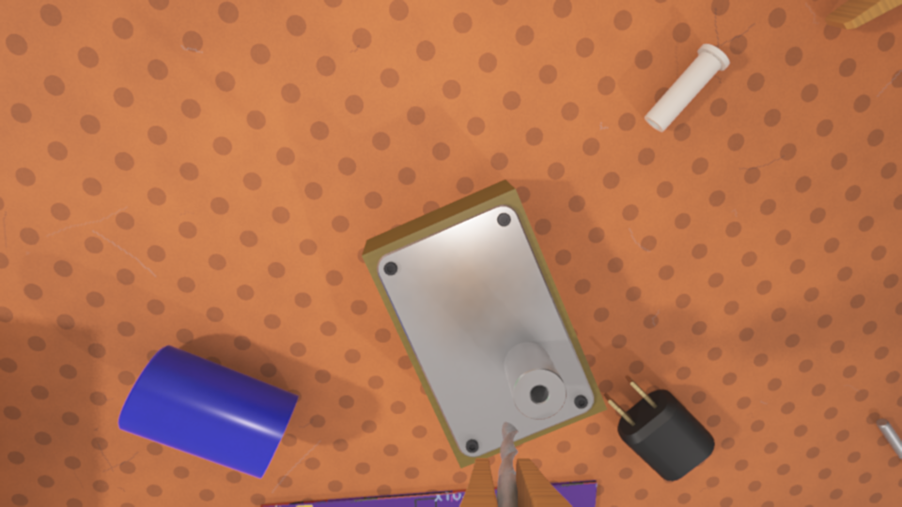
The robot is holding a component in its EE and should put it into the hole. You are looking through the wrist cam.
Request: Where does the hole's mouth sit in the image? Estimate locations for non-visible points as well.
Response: (539, 394)
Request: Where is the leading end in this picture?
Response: (510, 427)
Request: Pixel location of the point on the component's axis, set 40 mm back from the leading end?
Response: (507, 499)
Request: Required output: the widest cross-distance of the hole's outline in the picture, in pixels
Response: 19 px
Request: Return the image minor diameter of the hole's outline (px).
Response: 17 px
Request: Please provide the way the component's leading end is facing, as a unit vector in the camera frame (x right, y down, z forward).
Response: [0.13, -0.11, 0.99]
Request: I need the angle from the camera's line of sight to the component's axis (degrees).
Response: 25°
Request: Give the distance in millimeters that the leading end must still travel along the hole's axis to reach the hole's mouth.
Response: 4 mm
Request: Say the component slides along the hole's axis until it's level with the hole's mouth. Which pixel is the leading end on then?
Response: (509, 422)
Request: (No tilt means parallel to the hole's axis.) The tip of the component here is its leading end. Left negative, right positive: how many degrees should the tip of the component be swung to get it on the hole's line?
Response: -7°
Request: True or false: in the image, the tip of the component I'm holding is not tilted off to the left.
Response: True
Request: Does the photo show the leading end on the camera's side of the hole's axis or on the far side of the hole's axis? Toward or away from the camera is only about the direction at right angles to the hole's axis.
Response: far side
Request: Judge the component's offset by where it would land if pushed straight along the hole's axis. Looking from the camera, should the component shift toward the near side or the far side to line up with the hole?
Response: Near side
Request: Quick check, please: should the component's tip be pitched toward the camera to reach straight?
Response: Yes
